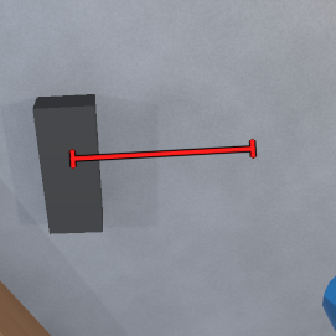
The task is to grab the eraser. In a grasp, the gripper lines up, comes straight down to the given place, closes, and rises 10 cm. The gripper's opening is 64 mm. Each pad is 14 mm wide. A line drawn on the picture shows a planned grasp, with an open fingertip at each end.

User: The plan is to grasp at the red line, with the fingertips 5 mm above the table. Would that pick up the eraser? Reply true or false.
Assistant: false
